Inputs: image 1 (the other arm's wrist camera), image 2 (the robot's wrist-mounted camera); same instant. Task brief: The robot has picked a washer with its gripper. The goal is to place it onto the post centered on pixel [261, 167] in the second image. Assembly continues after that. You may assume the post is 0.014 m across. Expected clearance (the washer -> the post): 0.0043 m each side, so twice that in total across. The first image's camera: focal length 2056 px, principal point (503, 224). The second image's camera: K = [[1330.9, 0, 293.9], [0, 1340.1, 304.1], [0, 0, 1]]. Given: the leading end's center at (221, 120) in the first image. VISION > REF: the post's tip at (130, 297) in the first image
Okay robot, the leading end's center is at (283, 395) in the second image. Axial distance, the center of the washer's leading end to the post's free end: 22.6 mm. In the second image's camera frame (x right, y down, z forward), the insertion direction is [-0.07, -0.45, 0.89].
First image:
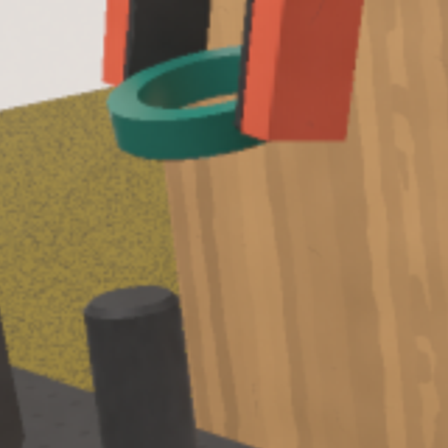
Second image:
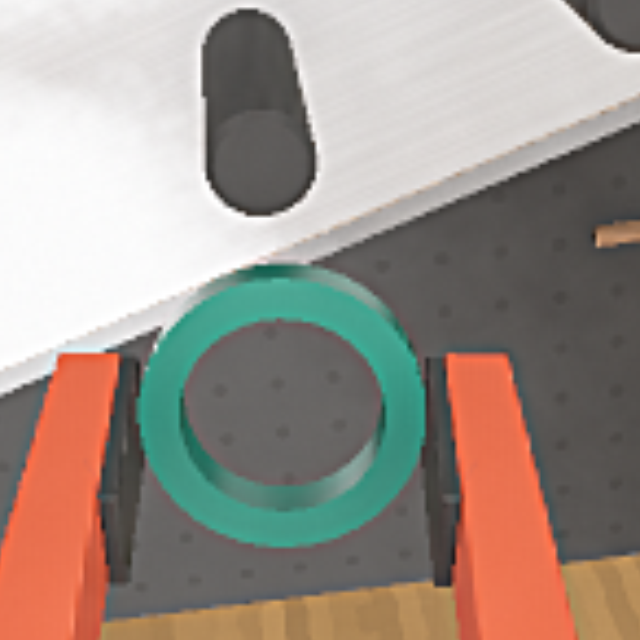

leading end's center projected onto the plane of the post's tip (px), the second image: (272, 304)
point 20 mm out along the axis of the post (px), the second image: (269, 234)
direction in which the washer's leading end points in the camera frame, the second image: [0.01, -0.31, 0.95]

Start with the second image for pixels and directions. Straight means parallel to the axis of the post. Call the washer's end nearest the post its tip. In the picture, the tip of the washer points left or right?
right

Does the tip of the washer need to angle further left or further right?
Further left
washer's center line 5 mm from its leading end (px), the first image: (214, 88)
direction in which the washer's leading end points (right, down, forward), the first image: [0.16, 0.91, 0.39]
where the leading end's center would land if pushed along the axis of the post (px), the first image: (238, 267)

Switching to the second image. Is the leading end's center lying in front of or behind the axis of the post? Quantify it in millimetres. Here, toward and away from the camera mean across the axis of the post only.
behind, 19 mm

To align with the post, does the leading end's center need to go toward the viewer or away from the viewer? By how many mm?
toward, 19 mm
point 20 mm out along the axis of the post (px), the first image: (113, 162)
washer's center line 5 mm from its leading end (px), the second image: (282, 412)

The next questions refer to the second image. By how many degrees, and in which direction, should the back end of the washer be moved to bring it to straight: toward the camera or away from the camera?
9.4°, away from the camera

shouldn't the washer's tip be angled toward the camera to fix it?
yes

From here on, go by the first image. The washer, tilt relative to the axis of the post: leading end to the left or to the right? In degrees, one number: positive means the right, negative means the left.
6.0

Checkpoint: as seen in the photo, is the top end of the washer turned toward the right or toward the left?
left

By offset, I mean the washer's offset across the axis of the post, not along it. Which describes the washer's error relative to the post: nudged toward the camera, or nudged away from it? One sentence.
It's nudged away from the camera.

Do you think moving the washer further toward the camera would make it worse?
No
